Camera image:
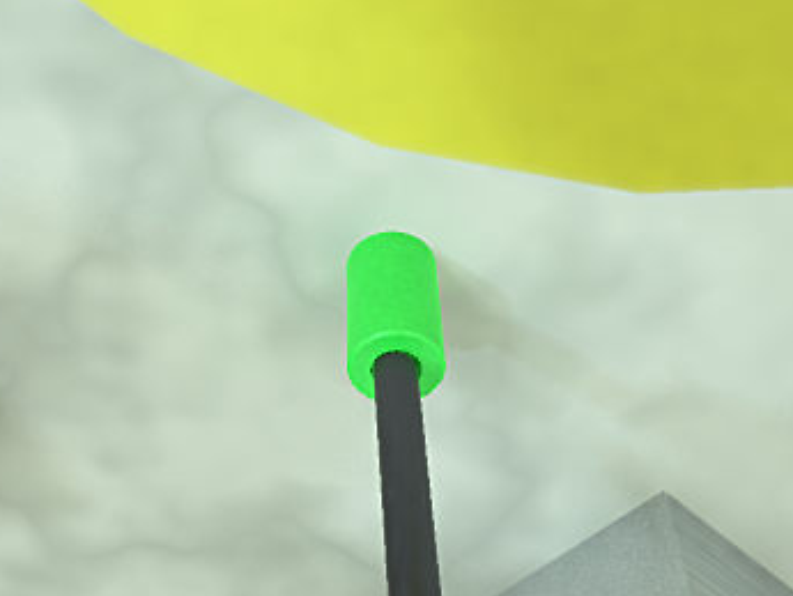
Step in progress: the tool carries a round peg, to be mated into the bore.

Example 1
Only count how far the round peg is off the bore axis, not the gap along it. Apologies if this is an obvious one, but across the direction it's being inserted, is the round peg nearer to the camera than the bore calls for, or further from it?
nearer
